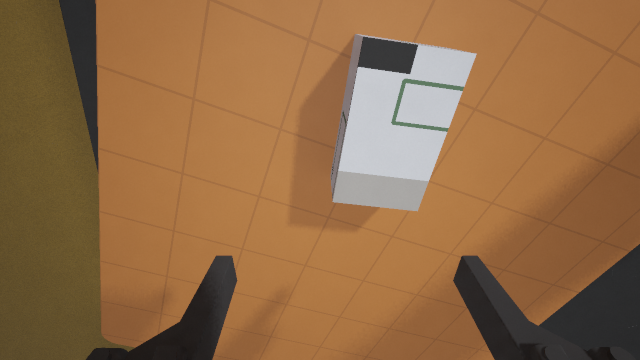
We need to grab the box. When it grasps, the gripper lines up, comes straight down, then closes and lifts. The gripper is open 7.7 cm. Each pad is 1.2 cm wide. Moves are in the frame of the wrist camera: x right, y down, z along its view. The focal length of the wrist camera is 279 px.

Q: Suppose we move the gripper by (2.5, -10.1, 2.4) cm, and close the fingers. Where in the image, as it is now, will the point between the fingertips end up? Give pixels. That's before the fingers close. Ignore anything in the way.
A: (398, 17)

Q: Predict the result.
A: A finger catches its edge, and pushes it aside.

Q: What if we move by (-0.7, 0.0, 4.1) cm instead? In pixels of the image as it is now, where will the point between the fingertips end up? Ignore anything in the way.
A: (324, 242)

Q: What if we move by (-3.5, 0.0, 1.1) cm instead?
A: (253, 259)

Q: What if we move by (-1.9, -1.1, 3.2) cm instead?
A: (299, 223)

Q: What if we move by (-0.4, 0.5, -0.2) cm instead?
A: (335, 286)

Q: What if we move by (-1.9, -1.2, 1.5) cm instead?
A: (294, 226)
